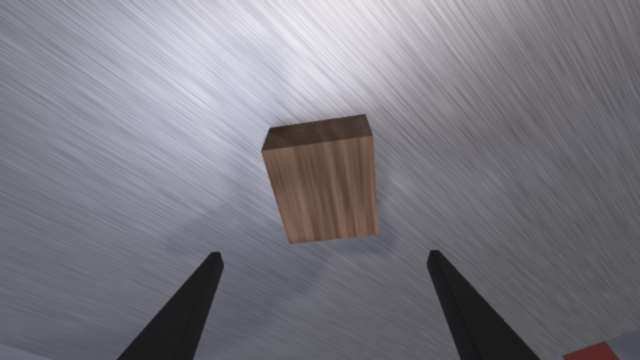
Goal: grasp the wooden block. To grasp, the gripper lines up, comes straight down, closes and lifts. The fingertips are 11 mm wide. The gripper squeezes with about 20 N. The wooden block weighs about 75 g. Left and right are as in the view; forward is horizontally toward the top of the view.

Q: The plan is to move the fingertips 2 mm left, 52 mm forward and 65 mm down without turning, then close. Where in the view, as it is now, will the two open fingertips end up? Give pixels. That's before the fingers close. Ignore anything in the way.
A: (234, 101) and (407, 99)

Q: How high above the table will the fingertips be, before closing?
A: 9 mm

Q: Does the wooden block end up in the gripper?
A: No

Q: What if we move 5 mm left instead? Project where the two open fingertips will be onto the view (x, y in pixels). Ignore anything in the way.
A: (211, 258) and (418, 256)

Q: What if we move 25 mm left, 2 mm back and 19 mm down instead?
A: (186, 232) and (368, 230)
